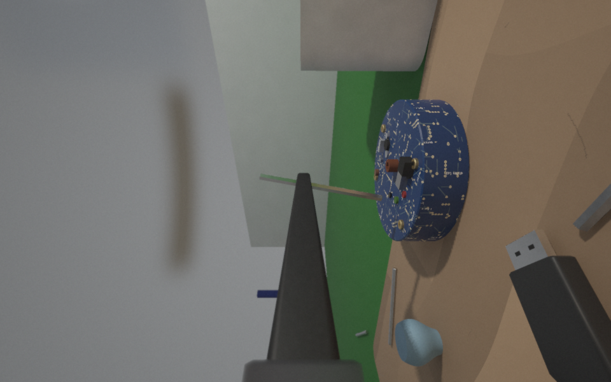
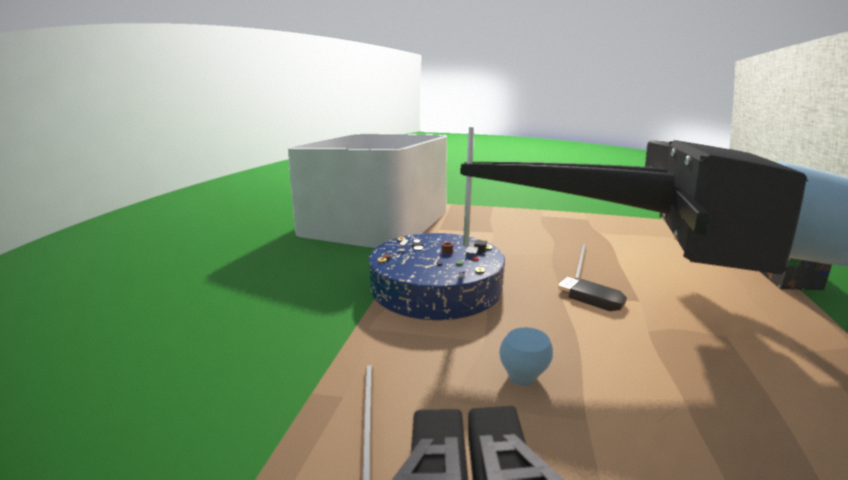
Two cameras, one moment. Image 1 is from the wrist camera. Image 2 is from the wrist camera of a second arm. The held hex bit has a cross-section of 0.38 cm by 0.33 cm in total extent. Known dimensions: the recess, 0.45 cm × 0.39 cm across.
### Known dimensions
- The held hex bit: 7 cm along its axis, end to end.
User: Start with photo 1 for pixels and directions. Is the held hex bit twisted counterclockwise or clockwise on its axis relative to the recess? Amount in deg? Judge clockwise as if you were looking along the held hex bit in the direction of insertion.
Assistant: Unclear from this view: somewhere between 15° clockwise and 25° counterclockwise. I'd look again from closer, or from another side.

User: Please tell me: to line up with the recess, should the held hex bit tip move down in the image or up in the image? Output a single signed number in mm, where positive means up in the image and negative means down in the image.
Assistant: 19

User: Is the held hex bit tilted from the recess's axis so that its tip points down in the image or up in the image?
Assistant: Down

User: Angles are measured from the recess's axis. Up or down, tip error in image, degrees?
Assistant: Down 10°

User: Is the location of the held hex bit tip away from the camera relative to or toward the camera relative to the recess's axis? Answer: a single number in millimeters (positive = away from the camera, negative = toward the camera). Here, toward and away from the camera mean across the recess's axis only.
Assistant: -6

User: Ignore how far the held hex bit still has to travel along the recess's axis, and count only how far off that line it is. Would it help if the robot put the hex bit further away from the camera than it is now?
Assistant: Yes

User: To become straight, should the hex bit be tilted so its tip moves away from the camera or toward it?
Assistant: It should be tilted so its tip moves toward the camera.

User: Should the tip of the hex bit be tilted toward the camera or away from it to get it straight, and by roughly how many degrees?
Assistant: Toward the camera, 5°

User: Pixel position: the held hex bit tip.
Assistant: (381, 198)

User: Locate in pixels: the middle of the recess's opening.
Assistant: (387, 165)

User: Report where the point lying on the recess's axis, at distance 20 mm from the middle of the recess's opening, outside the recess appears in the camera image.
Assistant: (353, 165)

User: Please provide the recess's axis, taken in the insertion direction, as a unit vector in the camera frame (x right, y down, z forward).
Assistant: [1.00, 0.00, 0.01]

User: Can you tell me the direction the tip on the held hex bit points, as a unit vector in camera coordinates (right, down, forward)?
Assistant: [0.98, 0.17, 0.09]

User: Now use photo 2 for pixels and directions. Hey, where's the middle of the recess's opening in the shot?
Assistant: (447, 243)

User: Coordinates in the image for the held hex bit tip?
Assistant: (465, 246)

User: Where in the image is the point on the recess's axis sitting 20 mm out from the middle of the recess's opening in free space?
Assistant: (448, 213)

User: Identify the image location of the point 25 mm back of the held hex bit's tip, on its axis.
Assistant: (468, 203)

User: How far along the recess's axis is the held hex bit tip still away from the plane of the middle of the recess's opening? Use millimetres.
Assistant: 5 mm

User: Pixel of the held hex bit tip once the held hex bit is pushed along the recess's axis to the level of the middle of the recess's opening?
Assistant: (465, 254)

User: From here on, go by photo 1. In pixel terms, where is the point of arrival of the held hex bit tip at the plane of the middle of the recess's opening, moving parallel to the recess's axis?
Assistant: (390, 198)

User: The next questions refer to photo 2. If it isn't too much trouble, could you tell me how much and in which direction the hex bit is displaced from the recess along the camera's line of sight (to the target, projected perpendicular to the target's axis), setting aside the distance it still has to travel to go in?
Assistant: 16 mm toward the camera

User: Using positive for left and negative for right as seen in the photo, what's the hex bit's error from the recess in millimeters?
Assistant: -11 mm
